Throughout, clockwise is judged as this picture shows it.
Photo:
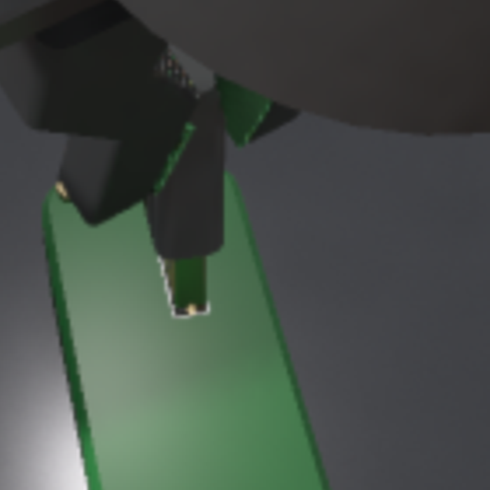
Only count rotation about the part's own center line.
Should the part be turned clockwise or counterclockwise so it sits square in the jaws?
counterclockwise
